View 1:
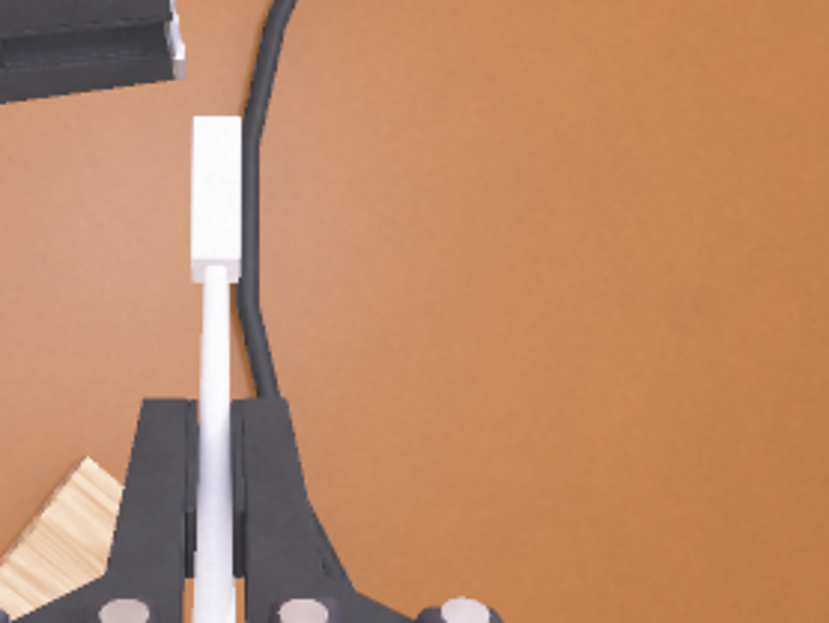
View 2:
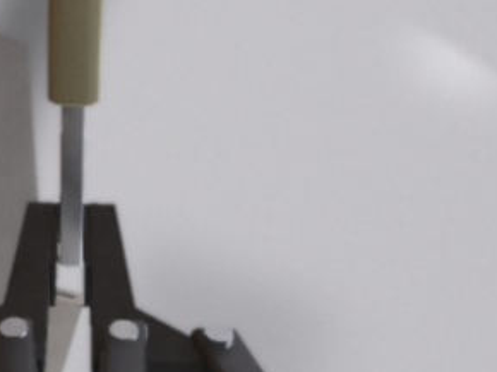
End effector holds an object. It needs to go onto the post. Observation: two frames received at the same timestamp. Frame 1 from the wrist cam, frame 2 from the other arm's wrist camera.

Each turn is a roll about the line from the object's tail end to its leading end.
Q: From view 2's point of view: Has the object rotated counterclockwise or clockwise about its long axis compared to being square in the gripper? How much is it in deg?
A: 0°
